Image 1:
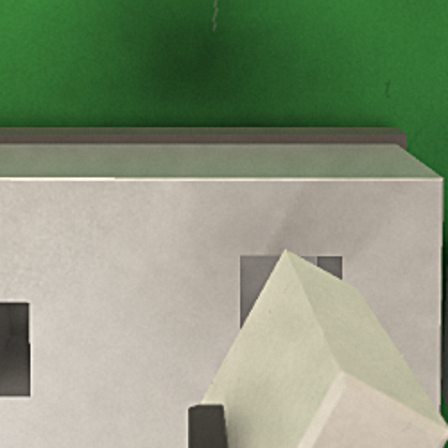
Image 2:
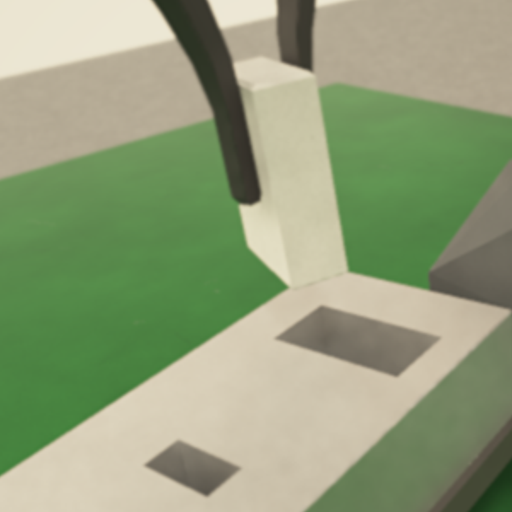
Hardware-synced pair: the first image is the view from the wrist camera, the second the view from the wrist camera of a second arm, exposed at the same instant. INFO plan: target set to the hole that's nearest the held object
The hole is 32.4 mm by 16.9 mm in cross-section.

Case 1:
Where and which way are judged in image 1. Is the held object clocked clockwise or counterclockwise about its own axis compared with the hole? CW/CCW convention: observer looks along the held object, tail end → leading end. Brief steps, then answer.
Across its leading end, its midline runs from [243, 333] to [305, 367]
Matched to the hole, that would run from [239, 349] to [309, 350]
So it's rolled about 29° clockwise
Final answer: clockwise

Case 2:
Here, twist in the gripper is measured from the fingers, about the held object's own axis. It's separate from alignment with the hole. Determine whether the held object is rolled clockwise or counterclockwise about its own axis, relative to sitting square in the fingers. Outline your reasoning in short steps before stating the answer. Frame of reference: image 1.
Across its leading end, its midline runs from [243, 333] to [305, 367]
Square in the fingers, that would run from [239, 349] to [309, 350]
So it's rolled about 29° clockwise
Final answer: clockwise

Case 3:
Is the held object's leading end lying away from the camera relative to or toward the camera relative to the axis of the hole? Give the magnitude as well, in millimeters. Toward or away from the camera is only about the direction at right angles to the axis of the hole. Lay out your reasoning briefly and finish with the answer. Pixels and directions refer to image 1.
Image 1: leading end at [274, 350], hole at [290, 351]
Image 2: leading end at [295, 261], hole at [356, 338]
Let g be the gap along the axis, d the offset away from image 1's camera, and s the offset to the right in image 1
s ≈ -2.4 mm
In image 1 it looks -0.7 mm out along the axis: 0.46 g + 0.89 d + 0.02 s = -0.7
In image 2 it looks 17.0 mm out along the axis: 0.86 g - 0.21 d + 0.46 s = 17.0
Solving: g = 18.5 mm, d = -10.3 mm
Final answer: 10.3 mm toward

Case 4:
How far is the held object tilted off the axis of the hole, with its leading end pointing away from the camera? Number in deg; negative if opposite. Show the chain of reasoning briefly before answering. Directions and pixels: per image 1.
If it were straight, the held object would be seen about 27° from end-on
It's seen about 24° from end-on
Its tail end leans 27 - 24 = 3° toward the camera, so its leading end points away from the camera
Final answer: +3
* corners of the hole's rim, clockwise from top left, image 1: [240, 255], [342, 255], [340, 446], [240, 445]
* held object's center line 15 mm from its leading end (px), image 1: [289, 403]
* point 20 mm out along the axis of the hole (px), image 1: [311, 419]
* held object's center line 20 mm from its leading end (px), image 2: [277, 168]
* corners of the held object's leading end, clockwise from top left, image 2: [253, 249], [296, 236], [342, 274], [295, 290]
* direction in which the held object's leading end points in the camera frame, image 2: [0.15, 0.89, 0.43]
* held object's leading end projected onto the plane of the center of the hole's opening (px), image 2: [307, 339]
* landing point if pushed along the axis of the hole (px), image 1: [260, 297]

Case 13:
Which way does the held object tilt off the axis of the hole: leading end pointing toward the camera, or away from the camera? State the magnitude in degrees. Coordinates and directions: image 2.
2 degrees toward

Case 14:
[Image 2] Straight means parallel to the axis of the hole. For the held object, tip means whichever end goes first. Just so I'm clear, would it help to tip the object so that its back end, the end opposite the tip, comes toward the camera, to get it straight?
Yes

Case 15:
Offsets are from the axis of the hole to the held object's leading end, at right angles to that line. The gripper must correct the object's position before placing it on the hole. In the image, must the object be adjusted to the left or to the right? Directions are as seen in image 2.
To the right
